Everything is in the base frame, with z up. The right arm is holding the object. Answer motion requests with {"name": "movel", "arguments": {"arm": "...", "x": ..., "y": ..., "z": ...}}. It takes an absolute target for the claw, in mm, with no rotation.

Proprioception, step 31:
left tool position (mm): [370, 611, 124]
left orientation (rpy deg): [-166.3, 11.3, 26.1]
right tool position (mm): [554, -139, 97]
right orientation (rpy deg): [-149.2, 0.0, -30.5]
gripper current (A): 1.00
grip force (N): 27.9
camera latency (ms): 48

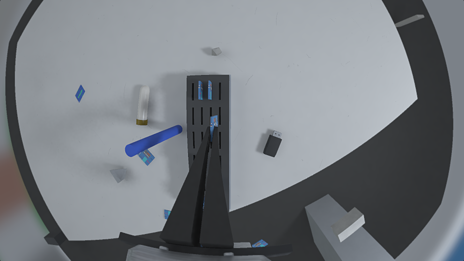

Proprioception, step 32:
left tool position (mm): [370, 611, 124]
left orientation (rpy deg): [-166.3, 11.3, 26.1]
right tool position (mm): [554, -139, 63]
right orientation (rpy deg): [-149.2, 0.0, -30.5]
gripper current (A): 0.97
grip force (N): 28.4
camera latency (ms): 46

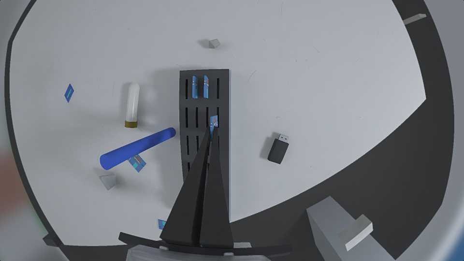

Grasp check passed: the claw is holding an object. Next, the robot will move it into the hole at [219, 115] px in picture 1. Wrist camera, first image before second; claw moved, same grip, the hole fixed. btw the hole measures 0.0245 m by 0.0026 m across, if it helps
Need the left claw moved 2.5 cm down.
{"name": "movel", "arguments": {"arm": "left", "x": 370, "y": 611, "z": 99}}

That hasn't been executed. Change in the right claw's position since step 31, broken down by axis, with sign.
[0, 0, -34]

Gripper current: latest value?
0.97 A

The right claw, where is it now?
[554, -139, 63]
